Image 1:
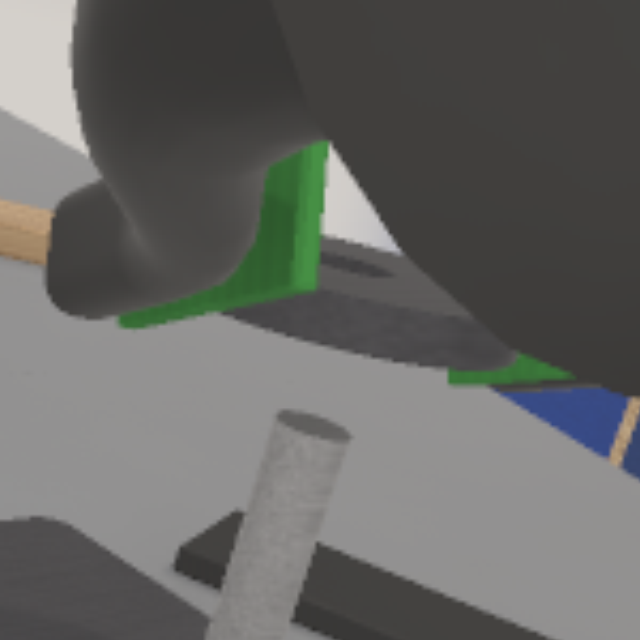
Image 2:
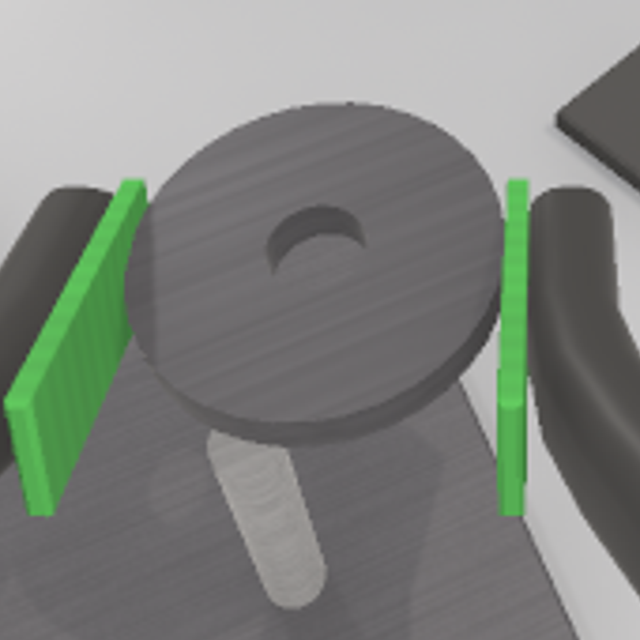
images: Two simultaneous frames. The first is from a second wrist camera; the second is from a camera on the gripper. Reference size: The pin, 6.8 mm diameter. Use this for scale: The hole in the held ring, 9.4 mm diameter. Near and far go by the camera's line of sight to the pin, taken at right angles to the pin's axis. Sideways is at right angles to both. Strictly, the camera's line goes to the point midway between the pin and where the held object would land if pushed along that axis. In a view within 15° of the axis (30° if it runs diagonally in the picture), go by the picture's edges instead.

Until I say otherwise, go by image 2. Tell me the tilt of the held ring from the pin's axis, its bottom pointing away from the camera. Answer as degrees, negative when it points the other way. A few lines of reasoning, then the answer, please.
Bottom at (324, 275)
10 mm back along its center line: (306, 213)
If it were straight, that would be at (310, 216)
The difference has a component of 4.8 px farther from the camera
At about 9.2 px/mm, that's 4.8 / 9.2 = 0.5 mm
Its top leans asin(0.5 / 10) = 3° that way, so its bottom points closer to the camera
Answer: -3

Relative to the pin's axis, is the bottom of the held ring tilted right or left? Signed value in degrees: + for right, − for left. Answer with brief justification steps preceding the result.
Bottom at (324, 275)
10 mm back along its center line: (306, 213)
If it were straight, that would be at (310, 216)
The difference has a component of 2.9 px left
At about 11.4 px/mm, that's 2.9 / 11.4 = 0.3 mm
Its top leans asin(0.3 / 10) = 2° that way, so its bottom points right
Answer: 2

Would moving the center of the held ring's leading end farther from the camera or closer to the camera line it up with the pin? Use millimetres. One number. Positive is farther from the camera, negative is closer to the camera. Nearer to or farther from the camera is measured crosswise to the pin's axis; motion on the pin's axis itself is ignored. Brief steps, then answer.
Image 2: bottom at (324, 275), pin at (244, 442)
Image 1: bottom at (335, 312), pin at (313, 425)
Let g be the gap along the axis, d the offset away from image 2's camera, and s the offset to the right in image 2
s ≈ 11.2 mm
In image 2 it looks 11.1 mm out along the axis: 0.46 g + 0.89 d - 0.08 s = 11.1
In image 1 it looks 10.8 mm out along the axis: 0.97 g + 0.16 d + 0.21 s = 10.8
Solving: g = 7.1 mm, d = 9.8 mm
Answer: -9.8
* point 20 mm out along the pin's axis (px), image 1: (382, 201)
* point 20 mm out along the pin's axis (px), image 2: (203, 334)
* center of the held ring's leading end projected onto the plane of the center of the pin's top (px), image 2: (332, 313)
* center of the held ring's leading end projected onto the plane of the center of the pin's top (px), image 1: (314, 383)
